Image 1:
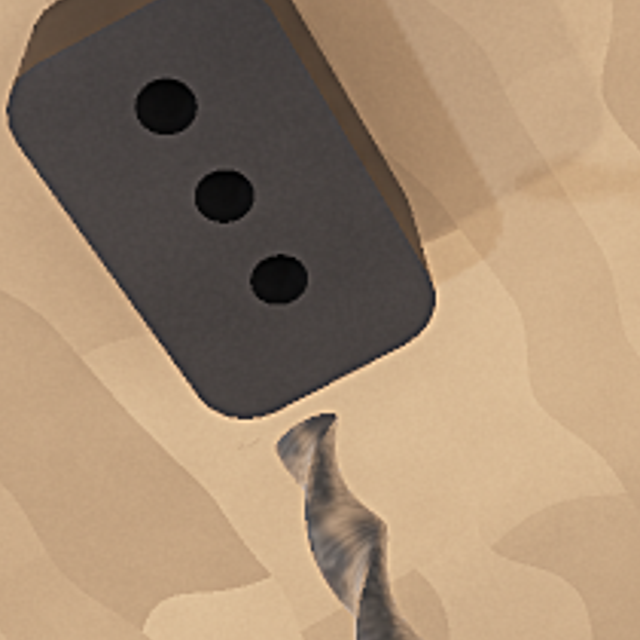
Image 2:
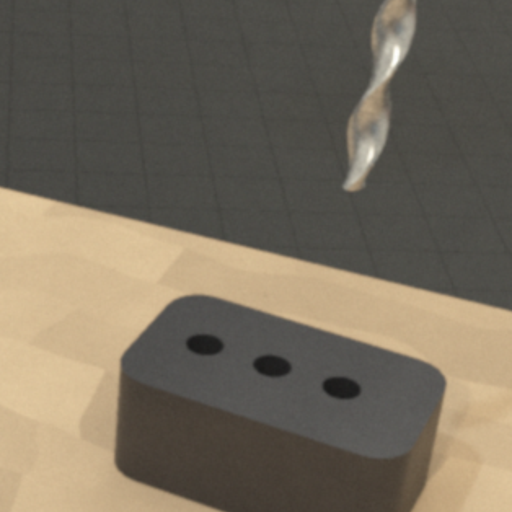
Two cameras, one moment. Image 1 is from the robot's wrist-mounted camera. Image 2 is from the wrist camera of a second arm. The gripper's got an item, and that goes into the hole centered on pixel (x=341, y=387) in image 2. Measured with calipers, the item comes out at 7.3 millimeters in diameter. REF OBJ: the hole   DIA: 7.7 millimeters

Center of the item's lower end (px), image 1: [306, 433]
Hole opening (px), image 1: [279, 280]
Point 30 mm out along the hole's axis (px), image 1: [291, 416]
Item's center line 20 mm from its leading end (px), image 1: [357, 558]
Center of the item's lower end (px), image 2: [353, 185]
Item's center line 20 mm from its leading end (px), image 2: [380, 80]
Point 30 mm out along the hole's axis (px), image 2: [363, 254]
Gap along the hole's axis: 41 mm
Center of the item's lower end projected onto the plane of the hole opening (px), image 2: [325, 371]
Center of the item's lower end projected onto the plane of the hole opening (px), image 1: [286, 240]

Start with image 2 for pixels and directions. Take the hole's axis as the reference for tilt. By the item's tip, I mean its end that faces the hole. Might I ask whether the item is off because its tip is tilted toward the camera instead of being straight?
Yes

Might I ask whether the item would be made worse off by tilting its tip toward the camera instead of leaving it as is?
Yes

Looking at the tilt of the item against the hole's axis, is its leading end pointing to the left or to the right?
Left

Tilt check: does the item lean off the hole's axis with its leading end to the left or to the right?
Left

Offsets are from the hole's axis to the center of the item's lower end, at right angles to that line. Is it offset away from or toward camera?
Away

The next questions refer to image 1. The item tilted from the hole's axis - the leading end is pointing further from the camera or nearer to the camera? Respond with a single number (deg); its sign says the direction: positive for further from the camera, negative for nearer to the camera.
1
